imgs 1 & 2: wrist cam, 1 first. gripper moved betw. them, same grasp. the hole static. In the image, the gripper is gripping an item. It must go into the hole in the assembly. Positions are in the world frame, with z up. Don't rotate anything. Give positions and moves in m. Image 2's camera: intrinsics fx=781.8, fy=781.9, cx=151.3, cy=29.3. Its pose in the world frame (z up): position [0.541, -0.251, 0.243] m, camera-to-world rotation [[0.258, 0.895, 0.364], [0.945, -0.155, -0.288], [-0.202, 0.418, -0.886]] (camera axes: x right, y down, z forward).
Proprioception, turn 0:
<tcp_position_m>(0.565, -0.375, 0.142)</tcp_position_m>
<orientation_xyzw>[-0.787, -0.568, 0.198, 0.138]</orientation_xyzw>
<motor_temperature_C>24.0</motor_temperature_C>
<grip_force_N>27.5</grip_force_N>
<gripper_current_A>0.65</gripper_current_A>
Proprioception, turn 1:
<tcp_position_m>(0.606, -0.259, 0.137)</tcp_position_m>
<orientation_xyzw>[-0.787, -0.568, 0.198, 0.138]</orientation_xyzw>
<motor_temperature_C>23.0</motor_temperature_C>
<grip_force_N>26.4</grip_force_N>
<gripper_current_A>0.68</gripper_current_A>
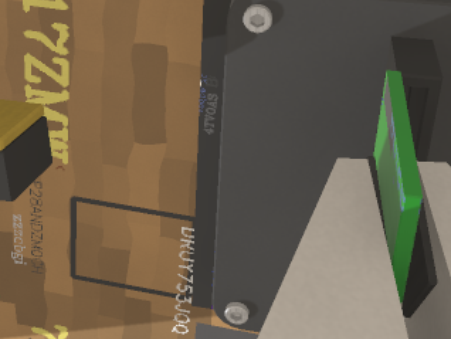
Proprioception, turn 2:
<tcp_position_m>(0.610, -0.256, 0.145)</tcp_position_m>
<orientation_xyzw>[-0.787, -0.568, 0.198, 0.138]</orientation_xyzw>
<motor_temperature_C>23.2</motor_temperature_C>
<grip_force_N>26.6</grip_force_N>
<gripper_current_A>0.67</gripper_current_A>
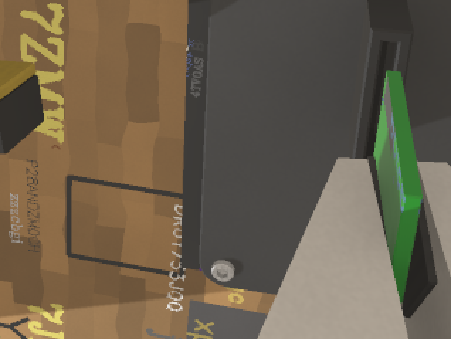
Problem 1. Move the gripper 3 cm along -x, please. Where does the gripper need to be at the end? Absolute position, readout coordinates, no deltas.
(0.580, -0.256, 0.145)
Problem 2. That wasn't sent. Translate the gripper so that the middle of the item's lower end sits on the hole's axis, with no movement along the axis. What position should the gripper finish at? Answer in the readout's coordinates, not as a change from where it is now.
(0.610, -0.256, 0.145)
